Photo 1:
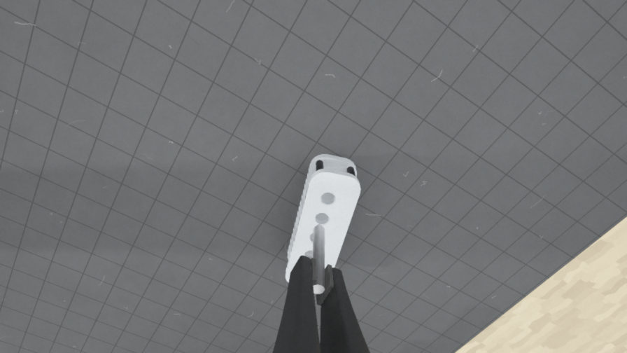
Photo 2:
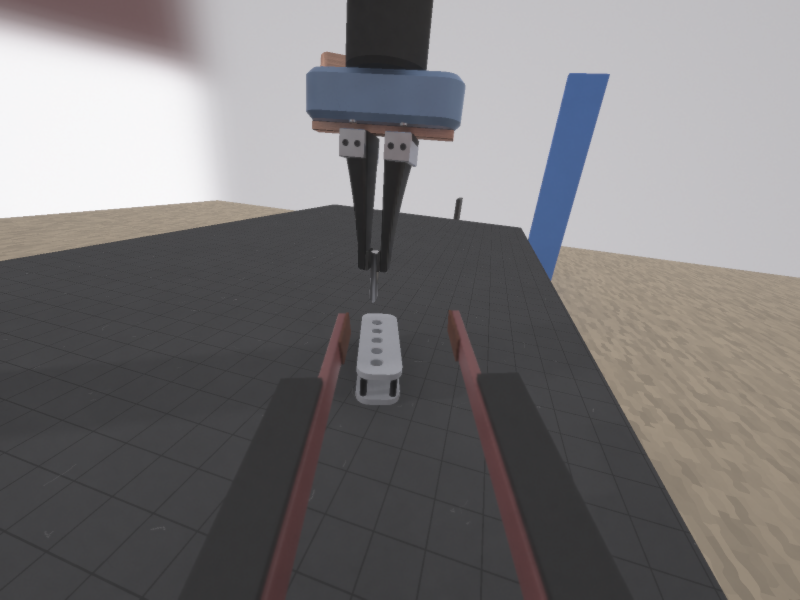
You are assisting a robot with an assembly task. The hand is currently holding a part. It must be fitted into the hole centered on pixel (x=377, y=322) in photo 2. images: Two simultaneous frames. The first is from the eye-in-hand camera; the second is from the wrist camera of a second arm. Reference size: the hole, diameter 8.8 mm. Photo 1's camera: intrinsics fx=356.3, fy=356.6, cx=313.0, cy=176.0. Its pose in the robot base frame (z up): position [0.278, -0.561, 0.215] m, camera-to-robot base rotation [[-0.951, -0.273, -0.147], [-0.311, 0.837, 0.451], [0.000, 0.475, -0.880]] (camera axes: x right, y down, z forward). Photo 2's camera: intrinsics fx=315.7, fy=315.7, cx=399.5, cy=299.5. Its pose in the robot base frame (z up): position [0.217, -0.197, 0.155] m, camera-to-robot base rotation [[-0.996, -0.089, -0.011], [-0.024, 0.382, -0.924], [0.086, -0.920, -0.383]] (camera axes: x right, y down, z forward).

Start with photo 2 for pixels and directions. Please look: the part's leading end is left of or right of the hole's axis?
Left
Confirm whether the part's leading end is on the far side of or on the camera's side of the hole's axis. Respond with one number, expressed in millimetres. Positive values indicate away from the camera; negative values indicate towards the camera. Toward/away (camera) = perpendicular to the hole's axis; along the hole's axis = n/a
-5
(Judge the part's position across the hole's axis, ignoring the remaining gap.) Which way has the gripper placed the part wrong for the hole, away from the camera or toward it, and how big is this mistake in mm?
Toward the camera, 5 mm.
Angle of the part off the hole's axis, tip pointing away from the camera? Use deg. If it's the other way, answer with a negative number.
6
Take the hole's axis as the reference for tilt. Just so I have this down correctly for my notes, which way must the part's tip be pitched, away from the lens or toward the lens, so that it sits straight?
Toward
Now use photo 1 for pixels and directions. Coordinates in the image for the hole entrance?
[327, 199]
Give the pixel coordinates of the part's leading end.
[319, 225]
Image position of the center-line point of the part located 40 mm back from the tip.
[317, 280]
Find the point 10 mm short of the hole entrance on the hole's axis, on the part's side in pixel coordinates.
[328, 207]
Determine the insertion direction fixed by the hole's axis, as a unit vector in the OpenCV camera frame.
[0.00, -0.47, 0.88]
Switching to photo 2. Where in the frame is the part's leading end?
[373, 301]
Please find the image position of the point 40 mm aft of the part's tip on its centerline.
[375, 257]
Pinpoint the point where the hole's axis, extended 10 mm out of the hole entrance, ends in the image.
[377, 312]
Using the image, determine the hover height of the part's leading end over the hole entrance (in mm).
22 mm
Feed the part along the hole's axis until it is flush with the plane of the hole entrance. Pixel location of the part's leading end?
[371, 324]
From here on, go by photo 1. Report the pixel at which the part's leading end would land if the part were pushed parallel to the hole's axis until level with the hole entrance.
[318, 204]
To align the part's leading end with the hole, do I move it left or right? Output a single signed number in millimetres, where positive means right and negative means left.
6
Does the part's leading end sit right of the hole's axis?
No
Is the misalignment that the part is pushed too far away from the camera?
Yes
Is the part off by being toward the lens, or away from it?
Away from the lens, 4 mm.
